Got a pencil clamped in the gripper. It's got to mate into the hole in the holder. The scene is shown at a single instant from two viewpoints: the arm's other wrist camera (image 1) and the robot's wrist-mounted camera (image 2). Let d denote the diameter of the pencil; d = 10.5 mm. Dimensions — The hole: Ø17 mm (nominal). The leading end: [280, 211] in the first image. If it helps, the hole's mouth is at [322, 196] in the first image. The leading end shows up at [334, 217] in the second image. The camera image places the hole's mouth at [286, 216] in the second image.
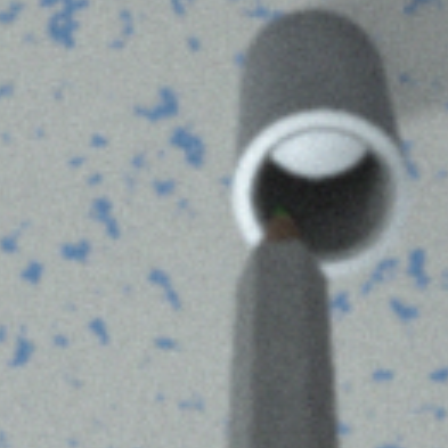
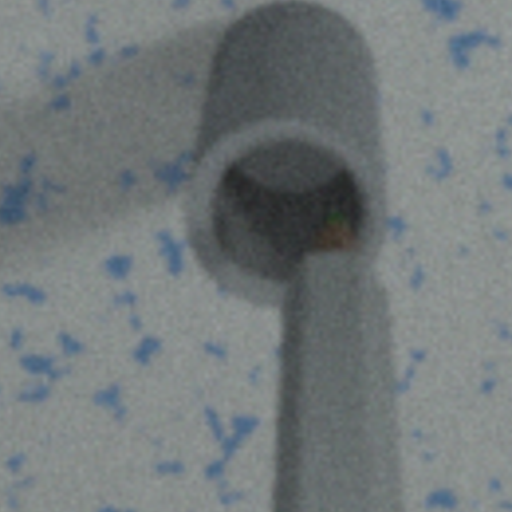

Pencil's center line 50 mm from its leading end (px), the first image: [282, 379]
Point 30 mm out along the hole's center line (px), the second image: [280, 319]
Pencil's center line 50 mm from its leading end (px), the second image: [337, 408]
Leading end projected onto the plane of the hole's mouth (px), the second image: [334, 208]
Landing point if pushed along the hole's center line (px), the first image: [280, 203]
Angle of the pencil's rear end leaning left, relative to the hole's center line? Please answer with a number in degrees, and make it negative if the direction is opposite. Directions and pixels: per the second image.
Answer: 0.0
